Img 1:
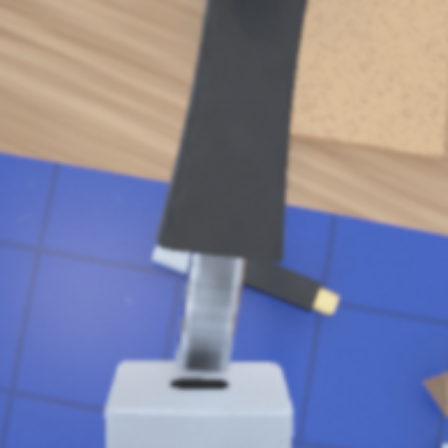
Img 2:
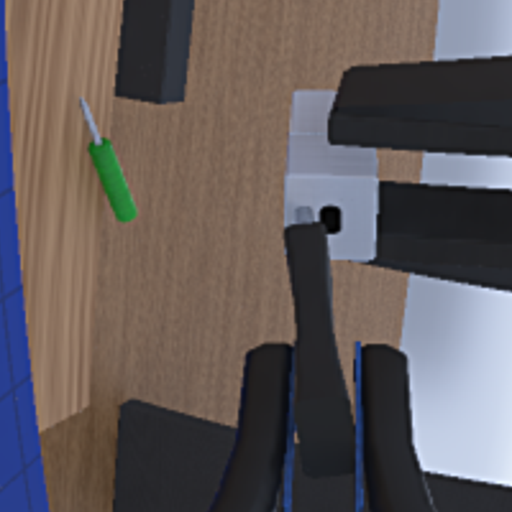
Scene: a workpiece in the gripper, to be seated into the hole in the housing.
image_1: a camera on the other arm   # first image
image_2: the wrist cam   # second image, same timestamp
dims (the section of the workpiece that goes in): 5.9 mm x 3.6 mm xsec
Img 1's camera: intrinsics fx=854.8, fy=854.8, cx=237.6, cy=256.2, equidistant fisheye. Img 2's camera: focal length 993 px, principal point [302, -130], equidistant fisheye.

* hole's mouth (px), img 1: [199, 384]
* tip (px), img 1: [201, 366]
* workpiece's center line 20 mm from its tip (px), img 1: [227, 187]
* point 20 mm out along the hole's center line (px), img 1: [202, 193]
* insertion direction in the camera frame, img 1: [-0.02, 0.98, 0.18]
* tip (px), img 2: [304, 220]
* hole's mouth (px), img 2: [330, 220]
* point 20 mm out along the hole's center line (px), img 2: [329, 290]
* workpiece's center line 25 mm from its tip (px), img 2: [311, 295]
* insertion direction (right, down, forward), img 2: [0.03, -0.25, 0.97]
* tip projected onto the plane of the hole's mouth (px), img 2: [304, 218]
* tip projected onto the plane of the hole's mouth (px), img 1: [201, 370]
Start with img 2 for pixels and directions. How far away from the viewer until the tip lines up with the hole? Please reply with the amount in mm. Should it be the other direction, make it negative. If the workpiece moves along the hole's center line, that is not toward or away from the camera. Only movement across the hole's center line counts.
0.1
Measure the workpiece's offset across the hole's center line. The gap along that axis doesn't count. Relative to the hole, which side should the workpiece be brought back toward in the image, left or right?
Right
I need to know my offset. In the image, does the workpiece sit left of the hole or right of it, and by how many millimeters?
Left of it, 4.5 mm
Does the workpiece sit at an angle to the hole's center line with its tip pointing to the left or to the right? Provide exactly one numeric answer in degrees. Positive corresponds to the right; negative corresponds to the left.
-4.2
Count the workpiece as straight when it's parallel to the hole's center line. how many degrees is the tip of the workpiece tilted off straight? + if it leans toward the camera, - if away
-7.0°
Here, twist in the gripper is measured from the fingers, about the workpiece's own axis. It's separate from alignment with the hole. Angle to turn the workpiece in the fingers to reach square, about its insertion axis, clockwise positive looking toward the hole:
+7.0°
